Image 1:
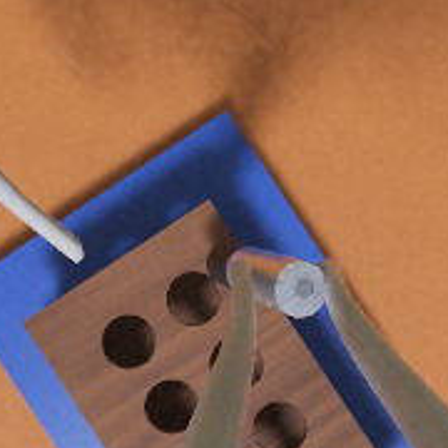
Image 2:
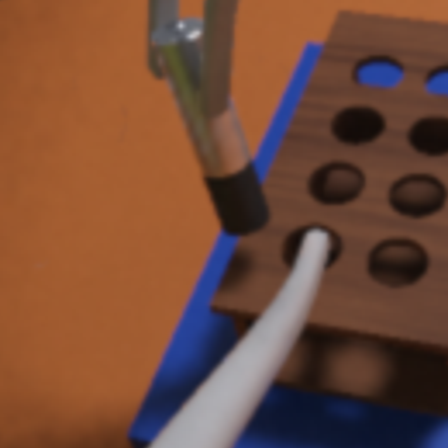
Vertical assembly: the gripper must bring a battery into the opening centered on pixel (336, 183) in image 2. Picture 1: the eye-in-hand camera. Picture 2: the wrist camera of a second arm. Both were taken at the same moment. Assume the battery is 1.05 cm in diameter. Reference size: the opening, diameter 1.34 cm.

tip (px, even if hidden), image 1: (227, 263)
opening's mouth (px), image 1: (236, 363)
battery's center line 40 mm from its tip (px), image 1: (293, 286)
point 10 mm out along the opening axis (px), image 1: (238, 371)
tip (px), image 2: (246, 222)
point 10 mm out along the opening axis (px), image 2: (331, 152)
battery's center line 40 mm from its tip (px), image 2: (184, 48)
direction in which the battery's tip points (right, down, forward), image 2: [0.18, 0.82, 0.55]
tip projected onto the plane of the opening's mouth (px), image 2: (254, 252)
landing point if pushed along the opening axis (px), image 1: (226, 260)
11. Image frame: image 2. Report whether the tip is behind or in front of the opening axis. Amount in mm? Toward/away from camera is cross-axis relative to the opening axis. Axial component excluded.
in front, 15 mm
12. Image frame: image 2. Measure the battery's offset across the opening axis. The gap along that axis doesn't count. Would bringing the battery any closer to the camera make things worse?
Yes
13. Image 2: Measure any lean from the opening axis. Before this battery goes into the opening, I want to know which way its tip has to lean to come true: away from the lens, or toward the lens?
Away from the lens
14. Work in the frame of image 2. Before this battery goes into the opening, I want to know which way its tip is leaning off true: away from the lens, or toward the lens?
Toward the lens
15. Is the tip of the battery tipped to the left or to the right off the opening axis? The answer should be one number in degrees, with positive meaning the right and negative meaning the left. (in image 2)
5.4
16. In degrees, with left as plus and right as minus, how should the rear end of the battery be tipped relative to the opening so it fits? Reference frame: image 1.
+16.6°
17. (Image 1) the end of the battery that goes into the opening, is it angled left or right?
left
